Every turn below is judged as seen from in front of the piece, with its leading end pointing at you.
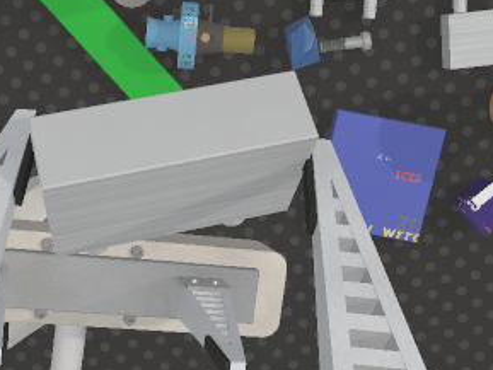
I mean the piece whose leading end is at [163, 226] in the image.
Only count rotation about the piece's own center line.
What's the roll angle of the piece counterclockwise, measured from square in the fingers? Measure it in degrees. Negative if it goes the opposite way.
-19
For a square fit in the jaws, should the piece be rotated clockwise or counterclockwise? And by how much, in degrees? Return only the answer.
19° counterclockwise
